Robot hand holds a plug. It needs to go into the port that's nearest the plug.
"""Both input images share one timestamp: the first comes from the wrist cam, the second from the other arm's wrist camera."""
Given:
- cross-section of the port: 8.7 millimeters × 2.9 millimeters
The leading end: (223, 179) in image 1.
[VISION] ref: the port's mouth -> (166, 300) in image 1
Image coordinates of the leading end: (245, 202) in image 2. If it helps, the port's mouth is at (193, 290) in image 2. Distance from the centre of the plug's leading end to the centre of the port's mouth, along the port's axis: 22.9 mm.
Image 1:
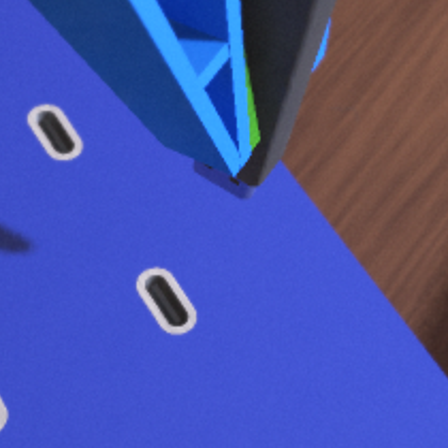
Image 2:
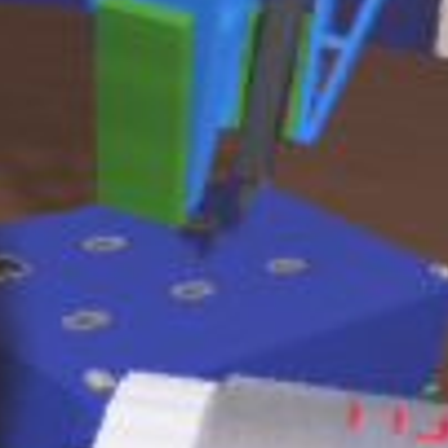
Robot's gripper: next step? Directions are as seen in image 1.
Tilt the plug's back end 4° left and 3° farther from the camera, pivoting on its leading end. Roll it 27° clockwise, as seen from its back end. Move the plug 6 mm left and 4 mm closer to the camera. Then guide it straight in.
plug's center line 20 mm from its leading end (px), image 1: (249, 84)
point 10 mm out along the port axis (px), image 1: (168, 262)
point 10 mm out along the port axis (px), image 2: (203, 247)
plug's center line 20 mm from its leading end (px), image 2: (264, 112)
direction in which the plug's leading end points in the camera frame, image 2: [-0.18, 0.79, 0.59]
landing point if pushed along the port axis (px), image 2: (220, 304)
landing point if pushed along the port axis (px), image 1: (212, 274)
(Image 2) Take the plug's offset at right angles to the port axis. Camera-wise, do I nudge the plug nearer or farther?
farther
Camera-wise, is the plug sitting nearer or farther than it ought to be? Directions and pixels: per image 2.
nearer
